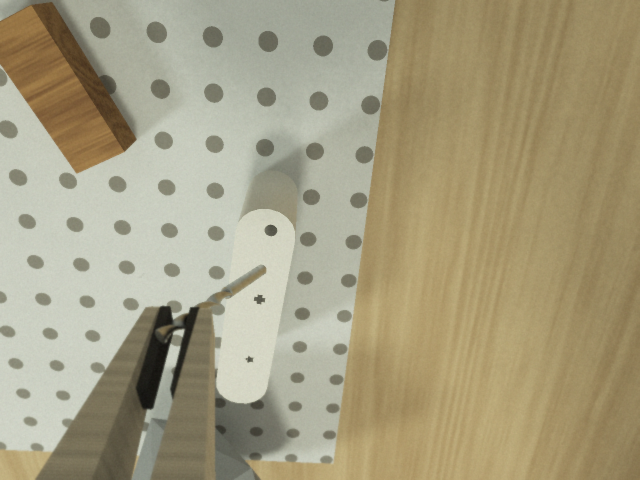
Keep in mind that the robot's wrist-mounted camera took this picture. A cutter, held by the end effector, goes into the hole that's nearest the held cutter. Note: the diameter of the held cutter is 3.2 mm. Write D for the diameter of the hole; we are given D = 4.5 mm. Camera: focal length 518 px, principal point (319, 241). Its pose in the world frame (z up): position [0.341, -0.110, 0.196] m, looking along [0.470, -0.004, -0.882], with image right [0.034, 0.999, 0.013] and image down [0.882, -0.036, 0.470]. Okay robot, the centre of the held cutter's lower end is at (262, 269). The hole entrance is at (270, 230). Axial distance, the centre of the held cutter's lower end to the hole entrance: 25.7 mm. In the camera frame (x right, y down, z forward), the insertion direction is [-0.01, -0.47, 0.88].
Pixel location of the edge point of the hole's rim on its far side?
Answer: (269, 236)

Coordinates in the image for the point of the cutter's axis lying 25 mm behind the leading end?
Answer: (225, 293)

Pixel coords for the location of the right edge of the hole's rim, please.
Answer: (277, 231)

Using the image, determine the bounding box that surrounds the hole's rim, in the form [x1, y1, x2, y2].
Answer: [264, 224, 277, 236]

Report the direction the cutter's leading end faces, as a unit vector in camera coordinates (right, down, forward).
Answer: [0.27, -0.19, 0.94]

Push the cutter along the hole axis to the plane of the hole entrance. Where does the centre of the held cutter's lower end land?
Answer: (268, 230)

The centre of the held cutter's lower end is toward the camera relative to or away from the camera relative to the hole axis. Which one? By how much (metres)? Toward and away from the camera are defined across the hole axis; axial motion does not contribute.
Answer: 0.0002 m away

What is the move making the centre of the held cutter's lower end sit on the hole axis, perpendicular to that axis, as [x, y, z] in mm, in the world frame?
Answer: [-0.1, 0.9, 0.0]

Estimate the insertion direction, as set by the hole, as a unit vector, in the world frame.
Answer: [0.00, 0.00, -1.00]

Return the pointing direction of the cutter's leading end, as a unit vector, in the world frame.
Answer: [0.28, 0.27, -0.92]

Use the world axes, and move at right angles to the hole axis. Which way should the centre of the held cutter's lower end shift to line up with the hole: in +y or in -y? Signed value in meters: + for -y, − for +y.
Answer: -0.0009

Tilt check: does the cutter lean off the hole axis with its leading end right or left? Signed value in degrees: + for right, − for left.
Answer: 19

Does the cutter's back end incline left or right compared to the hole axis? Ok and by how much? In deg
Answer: 19 degrees left

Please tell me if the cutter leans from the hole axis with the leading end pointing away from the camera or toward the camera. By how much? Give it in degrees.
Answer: 13 degrees away

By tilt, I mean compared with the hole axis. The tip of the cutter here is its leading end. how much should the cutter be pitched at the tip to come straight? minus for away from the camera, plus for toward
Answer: +13°
